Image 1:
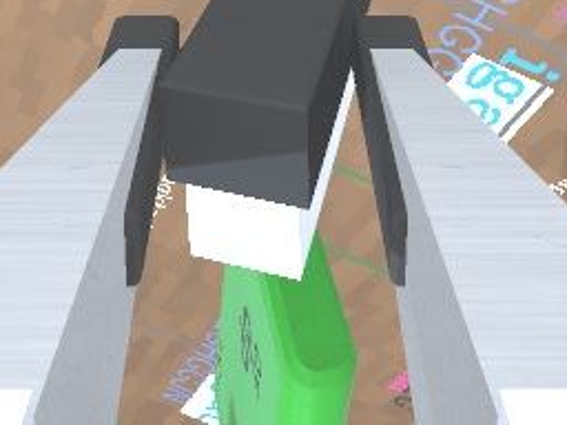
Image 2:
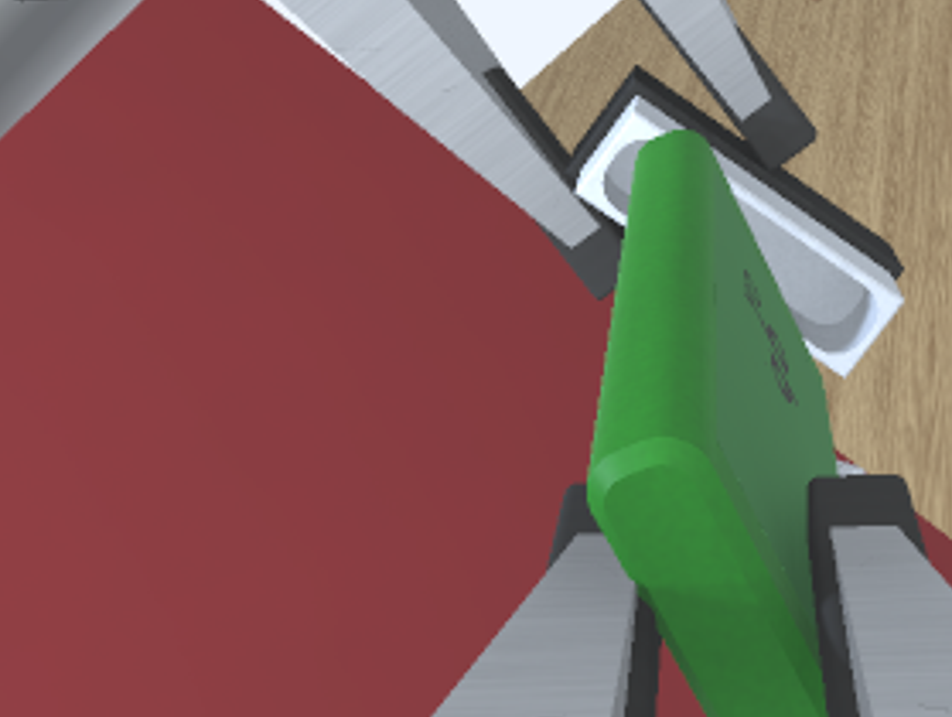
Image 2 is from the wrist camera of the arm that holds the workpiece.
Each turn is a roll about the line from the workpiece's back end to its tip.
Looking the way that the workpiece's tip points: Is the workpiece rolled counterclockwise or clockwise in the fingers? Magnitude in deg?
Counterclockwise, 23 degrees
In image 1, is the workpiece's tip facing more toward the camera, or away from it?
Toward
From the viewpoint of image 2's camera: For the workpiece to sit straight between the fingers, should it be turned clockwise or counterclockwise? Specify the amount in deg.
Clockwise, 23 degrees
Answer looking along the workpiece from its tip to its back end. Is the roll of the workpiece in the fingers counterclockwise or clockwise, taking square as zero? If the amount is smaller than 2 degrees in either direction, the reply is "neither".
Clockwise
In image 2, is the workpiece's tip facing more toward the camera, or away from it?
Away
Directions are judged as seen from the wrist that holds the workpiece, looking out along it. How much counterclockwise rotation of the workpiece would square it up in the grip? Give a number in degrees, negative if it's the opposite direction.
-23
